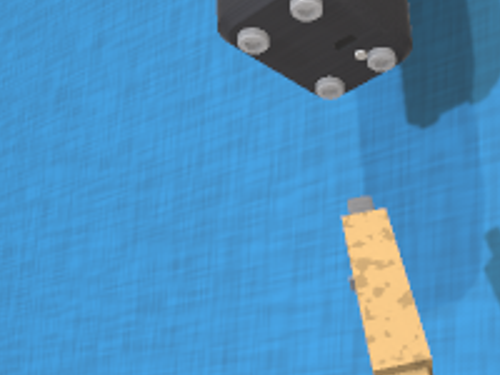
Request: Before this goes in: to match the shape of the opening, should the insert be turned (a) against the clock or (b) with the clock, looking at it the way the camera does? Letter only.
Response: a
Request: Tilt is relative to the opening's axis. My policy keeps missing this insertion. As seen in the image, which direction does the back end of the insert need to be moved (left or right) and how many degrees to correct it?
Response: Left, 7 degrees
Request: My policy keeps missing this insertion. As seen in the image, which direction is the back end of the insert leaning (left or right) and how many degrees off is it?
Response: Right, 7 degrees
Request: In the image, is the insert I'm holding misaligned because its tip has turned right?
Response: No
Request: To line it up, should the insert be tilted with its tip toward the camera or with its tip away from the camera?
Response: Tilt it 19° with its tip toward the camera.
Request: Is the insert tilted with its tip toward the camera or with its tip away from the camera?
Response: It's tilted 19° with its tip away from the camera.
